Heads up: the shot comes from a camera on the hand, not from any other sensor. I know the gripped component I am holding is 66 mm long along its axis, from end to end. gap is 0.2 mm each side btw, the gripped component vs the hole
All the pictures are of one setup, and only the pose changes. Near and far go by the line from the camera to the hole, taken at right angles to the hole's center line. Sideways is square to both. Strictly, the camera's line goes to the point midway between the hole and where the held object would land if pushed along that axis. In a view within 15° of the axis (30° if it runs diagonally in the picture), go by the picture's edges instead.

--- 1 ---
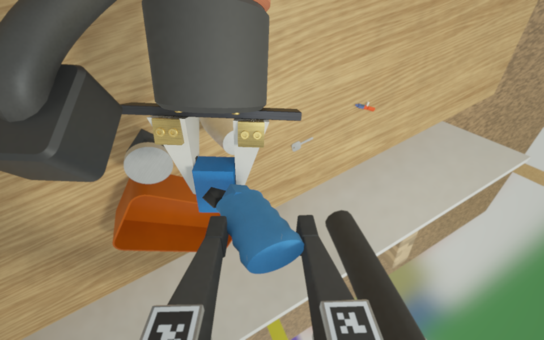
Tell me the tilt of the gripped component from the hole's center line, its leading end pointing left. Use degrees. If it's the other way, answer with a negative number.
19.8

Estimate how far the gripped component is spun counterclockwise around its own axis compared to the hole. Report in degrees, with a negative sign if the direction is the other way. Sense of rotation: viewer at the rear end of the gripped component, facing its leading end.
1.8

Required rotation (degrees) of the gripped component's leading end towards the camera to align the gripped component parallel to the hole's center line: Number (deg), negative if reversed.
17.3
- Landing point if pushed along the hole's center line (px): (236, 188)

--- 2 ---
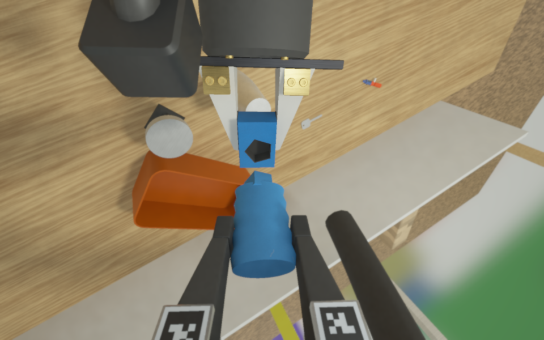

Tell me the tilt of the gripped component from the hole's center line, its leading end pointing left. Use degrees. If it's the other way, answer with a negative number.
0.4

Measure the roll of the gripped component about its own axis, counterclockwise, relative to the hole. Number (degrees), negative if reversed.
0.8

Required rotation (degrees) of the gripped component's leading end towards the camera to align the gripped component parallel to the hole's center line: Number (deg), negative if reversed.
-0.1
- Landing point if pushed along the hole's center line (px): (258, 160)

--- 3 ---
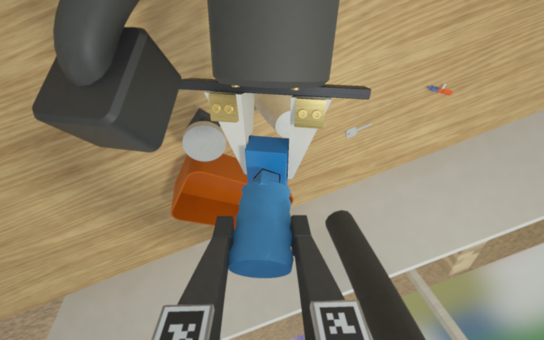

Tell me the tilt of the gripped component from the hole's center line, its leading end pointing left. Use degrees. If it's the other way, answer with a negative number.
7.3

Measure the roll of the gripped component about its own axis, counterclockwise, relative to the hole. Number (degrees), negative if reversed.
-1.3

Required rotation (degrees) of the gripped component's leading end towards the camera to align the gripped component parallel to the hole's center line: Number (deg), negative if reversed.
3.3
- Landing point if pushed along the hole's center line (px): (267, 177)

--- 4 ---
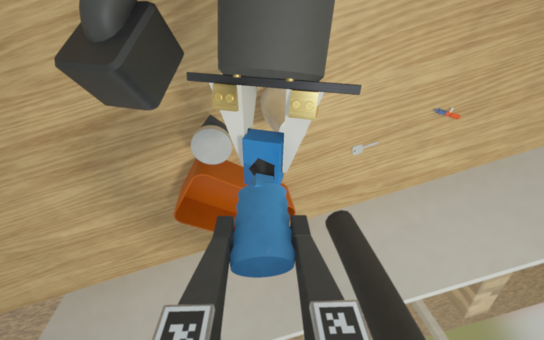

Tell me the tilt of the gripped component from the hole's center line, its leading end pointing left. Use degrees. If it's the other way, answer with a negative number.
15.2

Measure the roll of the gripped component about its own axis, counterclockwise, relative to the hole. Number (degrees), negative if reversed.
4.8
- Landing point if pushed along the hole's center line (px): (266, 174)
